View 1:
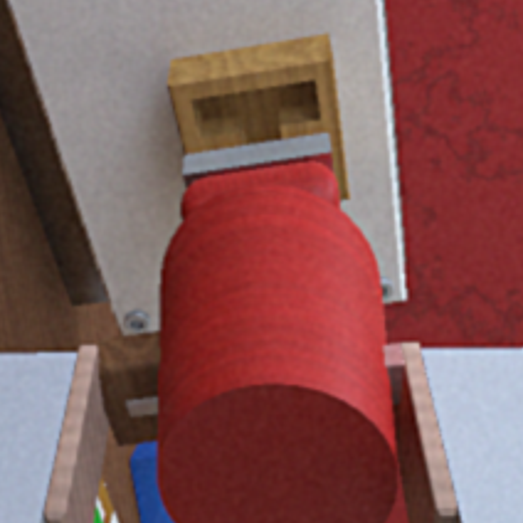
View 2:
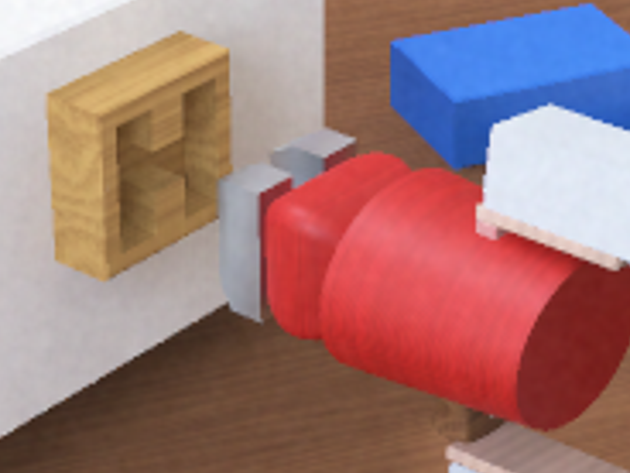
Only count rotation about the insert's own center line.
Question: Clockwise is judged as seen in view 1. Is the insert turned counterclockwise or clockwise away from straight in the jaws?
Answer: counterclockwise

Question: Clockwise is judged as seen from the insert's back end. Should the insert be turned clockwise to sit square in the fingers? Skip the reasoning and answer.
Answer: yes

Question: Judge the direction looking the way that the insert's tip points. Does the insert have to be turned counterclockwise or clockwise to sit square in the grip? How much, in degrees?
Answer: 9 degrees clockwise

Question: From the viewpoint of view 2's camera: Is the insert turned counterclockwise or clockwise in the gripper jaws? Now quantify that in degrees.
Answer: 9 degrees counterclockwise
